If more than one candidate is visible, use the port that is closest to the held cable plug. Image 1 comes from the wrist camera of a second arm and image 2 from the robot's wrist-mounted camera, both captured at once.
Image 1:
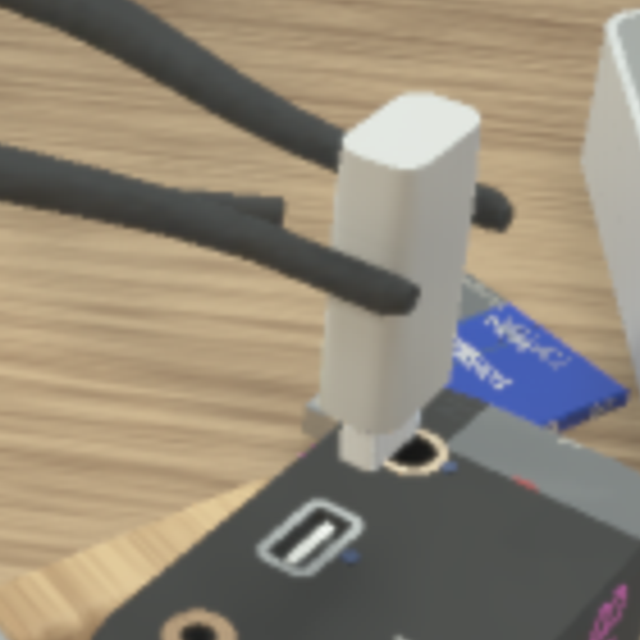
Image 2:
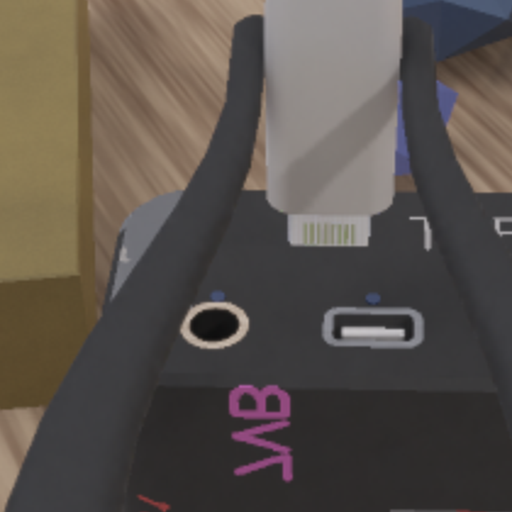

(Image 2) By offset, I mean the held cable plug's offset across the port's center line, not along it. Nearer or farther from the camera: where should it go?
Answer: nearer
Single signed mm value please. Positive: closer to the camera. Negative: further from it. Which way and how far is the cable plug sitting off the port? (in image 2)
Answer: -4.1
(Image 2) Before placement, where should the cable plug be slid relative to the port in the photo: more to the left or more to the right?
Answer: It should be slid more to the right.
